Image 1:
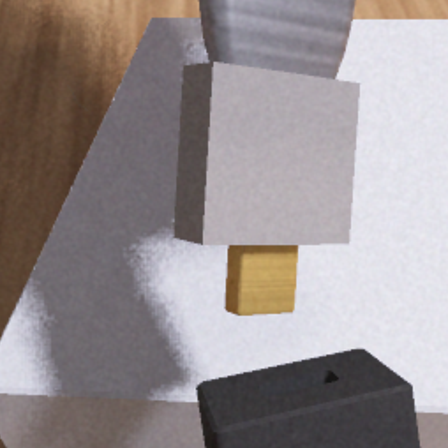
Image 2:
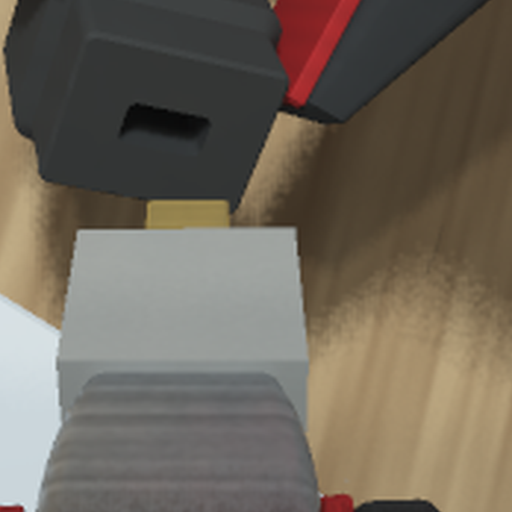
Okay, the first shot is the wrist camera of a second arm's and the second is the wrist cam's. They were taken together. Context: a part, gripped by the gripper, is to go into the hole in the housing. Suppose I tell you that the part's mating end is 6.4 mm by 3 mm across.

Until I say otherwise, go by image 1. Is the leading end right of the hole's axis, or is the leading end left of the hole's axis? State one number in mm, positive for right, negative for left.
-2.6
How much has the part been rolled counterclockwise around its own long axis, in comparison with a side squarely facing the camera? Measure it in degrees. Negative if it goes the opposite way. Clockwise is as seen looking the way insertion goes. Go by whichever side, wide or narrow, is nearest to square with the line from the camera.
32
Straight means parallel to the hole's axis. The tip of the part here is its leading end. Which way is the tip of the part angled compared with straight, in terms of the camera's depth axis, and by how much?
Toward the camera, 2°
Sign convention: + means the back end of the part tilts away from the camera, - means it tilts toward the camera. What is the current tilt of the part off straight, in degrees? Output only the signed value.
+2
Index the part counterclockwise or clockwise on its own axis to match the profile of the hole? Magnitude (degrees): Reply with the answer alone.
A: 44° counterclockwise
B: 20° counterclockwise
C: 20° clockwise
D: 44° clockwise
C
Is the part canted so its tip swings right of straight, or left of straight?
Left
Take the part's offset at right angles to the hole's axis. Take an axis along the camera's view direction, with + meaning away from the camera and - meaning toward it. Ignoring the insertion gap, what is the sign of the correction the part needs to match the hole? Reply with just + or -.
-
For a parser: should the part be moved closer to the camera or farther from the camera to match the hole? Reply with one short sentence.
It should be moved closer to the camera.
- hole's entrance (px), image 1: (298, 382)
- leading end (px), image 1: (259, 311)
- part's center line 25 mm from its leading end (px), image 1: (276, 51)
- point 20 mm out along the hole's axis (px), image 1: (268, 171)
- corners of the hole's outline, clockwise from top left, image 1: (256, 385), (329, 369), (341, 380), (263, 397)
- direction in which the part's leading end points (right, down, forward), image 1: [-0.07, 1.00, 0.04]
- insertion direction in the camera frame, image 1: [0.13, 0.99, 0.10]
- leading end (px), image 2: (188, 215)
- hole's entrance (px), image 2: (164, 130)
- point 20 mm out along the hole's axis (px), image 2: (212, 277)
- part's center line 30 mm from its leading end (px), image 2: (180, 474)
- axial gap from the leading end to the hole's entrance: 6.5 mm
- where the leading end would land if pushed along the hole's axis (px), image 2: (174, 170)
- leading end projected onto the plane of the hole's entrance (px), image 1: (269, 377)
